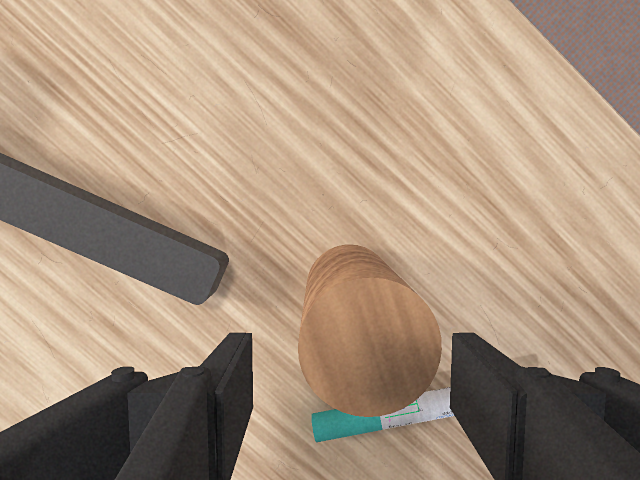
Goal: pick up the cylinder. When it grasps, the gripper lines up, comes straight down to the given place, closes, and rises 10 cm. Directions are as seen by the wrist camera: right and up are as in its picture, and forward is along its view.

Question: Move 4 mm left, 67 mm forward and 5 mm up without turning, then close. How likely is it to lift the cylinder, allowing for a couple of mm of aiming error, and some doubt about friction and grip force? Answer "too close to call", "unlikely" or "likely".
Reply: unlikely

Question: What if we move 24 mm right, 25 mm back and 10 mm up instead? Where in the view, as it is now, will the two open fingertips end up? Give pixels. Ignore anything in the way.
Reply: (333, 360) and (580, 360)
